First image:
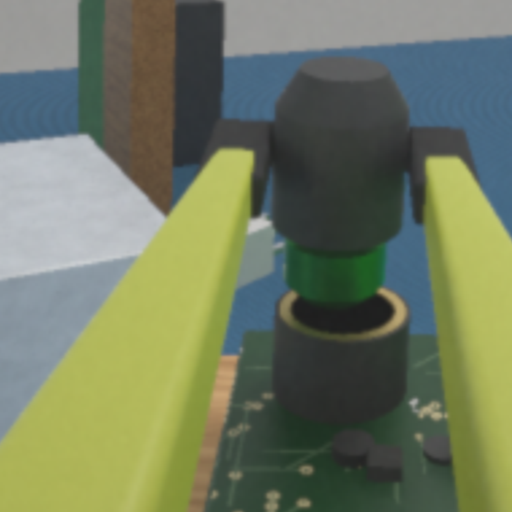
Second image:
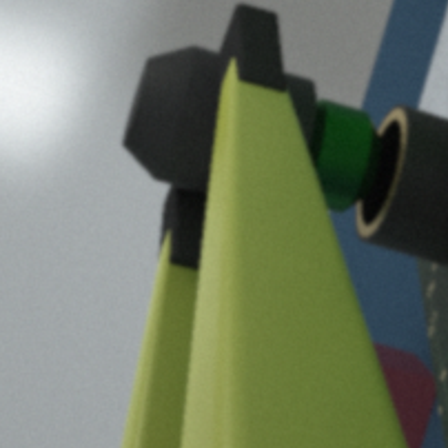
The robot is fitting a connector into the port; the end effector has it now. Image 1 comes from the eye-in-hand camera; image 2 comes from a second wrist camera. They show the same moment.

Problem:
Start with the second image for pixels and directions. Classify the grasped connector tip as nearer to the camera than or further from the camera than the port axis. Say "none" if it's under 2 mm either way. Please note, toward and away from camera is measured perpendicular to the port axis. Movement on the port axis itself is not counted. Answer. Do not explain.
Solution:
further

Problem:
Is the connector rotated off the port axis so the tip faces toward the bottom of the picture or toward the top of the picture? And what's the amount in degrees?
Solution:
1 degree up

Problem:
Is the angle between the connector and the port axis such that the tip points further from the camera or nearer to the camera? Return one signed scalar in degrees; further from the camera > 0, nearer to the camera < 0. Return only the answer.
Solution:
+3

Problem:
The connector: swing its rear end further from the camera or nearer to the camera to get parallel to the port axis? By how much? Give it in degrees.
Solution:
3 degrees further

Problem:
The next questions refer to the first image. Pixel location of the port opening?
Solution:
[342, 308]

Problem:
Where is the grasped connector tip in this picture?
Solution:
[333, 290]

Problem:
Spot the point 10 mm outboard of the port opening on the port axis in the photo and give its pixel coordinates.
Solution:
[345, 256]

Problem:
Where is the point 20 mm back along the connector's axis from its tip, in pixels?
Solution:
[338, 189]

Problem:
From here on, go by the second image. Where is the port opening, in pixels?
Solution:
[380, 171]

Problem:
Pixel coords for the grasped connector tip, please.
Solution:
[365, 165]

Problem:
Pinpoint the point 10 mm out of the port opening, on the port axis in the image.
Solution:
[327, 155]

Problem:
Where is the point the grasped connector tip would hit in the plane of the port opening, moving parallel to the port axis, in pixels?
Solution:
[375, 168]

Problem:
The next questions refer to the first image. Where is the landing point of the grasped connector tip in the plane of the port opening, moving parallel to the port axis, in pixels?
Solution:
[333, 299]
